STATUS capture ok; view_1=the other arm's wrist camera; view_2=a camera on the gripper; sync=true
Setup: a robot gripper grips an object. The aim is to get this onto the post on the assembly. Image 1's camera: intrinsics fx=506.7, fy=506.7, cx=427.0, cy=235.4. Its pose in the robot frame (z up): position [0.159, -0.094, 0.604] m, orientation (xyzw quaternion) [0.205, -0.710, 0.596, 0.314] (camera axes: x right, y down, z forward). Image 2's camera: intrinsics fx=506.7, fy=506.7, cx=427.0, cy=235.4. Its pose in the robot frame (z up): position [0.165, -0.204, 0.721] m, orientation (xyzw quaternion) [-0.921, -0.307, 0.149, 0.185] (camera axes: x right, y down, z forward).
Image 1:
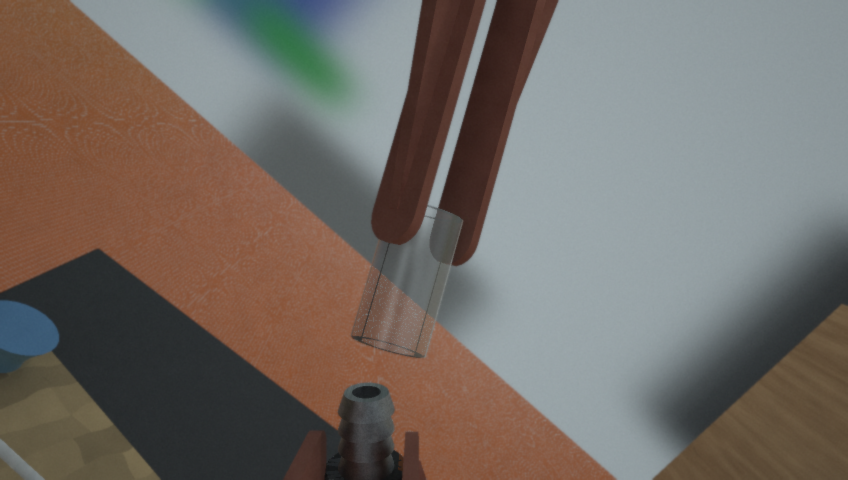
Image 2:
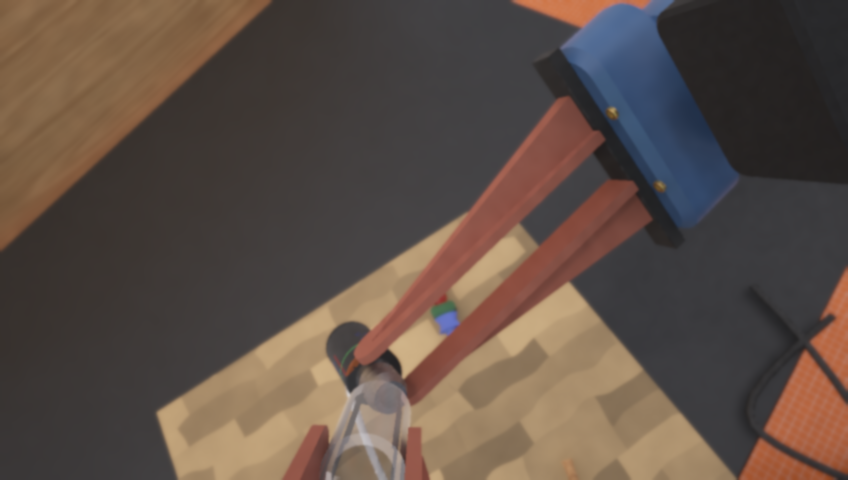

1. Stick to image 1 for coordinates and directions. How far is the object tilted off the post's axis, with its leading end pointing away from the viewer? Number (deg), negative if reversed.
-13
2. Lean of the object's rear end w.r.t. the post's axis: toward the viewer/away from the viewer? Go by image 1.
away
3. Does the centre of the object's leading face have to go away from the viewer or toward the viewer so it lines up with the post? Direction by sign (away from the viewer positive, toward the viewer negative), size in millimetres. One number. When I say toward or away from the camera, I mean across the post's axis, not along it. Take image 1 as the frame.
-4.7
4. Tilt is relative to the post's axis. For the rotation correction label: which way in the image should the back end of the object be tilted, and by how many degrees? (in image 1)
Left, 16°
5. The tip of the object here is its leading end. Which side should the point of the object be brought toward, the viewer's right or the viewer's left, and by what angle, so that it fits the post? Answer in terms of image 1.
The viewer's right, 16°
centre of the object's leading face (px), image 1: (388, 346)
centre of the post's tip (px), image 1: (366, 391)
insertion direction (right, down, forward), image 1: [-0.02, 0.99, 0.14]
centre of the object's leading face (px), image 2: (377, 412)
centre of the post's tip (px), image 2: (390, 397)
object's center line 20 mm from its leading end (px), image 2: (370, 443)
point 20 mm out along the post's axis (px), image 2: (410, 423)
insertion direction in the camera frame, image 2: [-0.36, -0.08, 0.93]
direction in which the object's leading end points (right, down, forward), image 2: [-0.01, -0.05, 1.00]
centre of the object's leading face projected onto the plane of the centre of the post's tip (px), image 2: (369, 400)
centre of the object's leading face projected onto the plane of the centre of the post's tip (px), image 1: (387, 383)
